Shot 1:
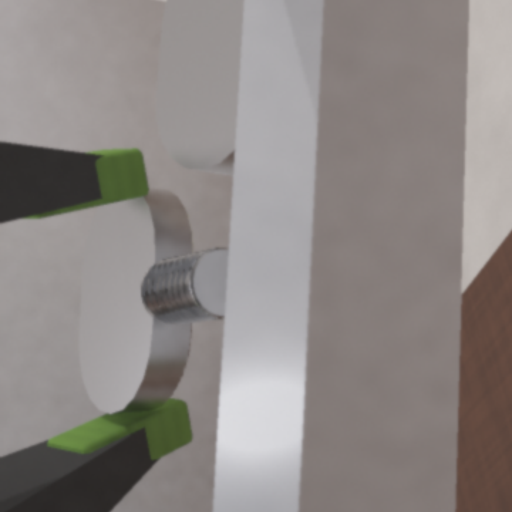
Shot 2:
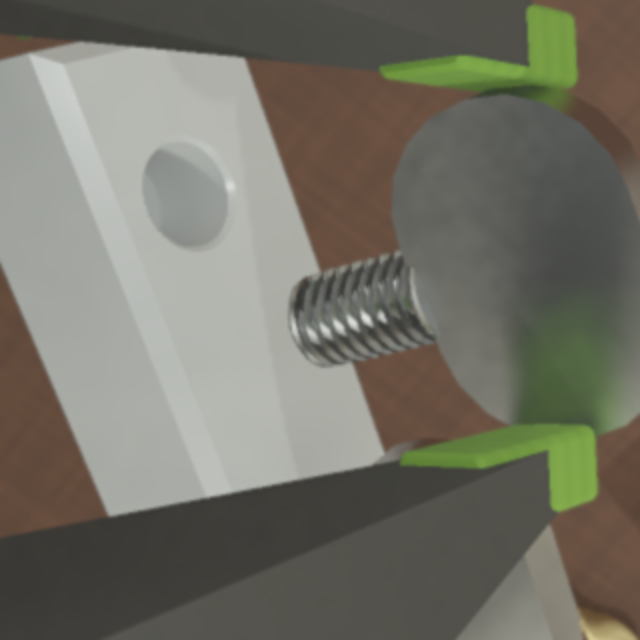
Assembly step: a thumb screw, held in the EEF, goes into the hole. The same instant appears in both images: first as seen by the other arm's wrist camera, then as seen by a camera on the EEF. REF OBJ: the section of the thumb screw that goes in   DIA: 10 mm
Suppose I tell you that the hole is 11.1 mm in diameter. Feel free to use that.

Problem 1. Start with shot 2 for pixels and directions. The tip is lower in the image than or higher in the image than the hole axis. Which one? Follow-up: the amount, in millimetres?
15 mm lower
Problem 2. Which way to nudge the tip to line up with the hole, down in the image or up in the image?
up
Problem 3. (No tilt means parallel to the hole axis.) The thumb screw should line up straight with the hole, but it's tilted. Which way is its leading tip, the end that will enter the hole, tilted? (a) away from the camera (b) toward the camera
b
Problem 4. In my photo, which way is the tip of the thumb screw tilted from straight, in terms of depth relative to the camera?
Toward the camera
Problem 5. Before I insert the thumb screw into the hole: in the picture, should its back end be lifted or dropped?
Dropped
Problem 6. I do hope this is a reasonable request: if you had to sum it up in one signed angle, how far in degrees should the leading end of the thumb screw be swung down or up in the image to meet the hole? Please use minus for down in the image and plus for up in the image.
+5°
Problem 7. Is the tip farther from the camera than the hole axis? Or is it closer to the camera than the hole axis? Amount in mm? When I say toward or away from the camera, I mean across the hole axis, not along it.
2 mm farther
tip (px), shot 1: [225, 282]
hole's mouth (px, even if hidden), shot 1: [283, 399]
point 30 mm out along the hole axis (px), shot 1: [145, 388]
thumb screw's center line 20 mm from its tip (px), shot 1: [154, 294]
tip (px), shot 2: [317, 322]
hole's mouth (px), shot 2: [191, 193]
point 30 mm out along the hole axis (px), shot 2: [431, 147]
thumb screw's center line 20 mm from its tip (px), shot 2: [488, 278]
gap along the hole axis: 11 mm
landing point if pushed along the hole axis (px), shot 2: [232, 333]
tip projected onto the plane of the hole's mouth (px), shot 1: [280, 281]
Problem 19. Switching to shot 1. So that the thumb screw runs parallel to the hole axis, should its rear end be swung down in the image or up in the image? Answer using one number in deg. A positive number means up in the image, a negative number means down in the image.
4
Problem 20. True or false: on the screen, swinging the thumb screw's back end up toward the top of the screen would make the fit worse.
False
